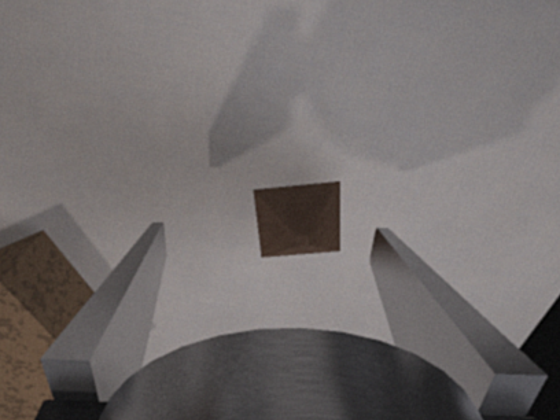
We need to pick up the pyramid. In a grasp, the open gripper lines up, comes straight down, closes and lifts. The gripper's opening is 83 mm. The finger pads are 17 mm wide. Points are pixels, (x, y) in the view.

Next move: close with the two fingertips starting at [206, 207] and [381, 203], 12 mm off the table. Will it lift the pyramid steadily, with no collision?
No
